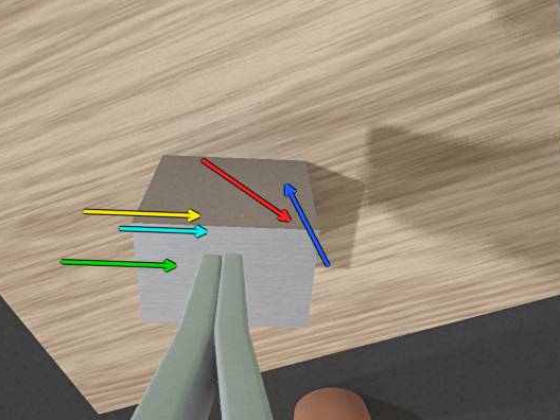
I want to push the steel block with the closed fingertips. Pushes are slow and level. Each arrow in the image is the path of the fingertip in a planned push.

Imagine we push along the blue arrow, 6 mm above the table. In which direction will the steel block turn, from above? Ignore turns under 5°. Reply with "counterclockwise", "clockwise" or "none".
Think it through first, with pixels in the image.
The push goes from (327, 265) to (286, 185).
In the image, it goes mostly up.
The center of mass is at (230, 235). Projected to the push's height, it's at (233, 206).
The push's line passes right of the center of mass.
Pushing up, right of the center of mass, turns it counterclockwise.
Answer: counterclockwise
